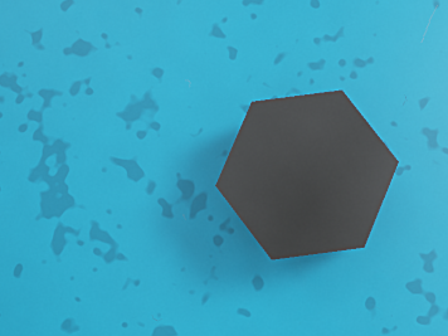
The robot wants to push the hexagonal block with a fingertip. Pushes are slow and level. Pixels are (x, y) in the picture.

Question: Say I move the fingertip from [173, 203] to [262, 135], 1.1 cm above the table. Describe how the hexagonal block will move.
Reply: It slides, and turns clockwise by about 20° (seen from above).

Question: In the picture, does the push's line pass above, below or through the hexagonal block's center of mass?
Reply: Above it

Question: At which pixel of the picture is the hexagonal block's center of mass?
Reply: [306, 178]
